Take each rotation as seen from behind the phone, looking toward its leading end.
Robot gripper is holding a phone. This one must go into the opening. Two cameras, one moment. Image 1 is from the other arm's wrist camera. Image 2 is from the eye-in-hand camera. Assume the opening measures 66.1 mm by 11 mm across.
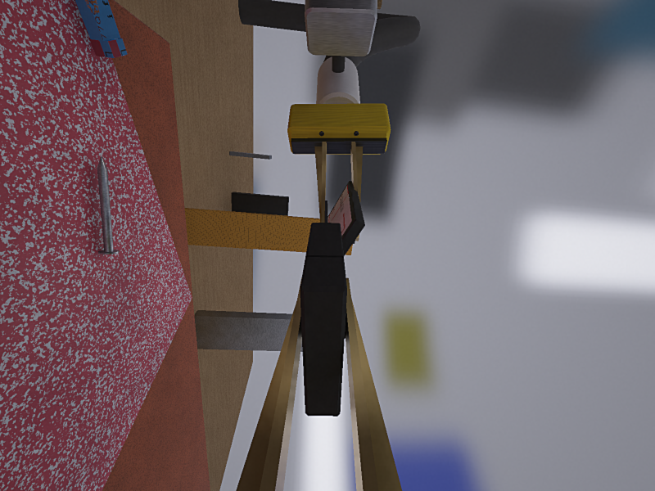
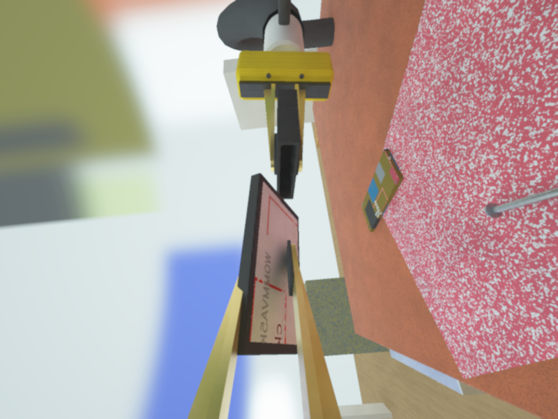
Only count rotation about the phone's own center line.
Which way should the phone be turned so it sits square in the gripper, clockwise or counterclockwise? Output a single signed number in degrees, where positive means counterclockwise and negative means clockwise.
-29

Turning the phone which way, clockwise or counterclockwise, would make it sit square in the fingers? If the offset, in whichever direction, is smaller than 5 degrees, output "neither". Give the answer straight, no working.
Clockwise
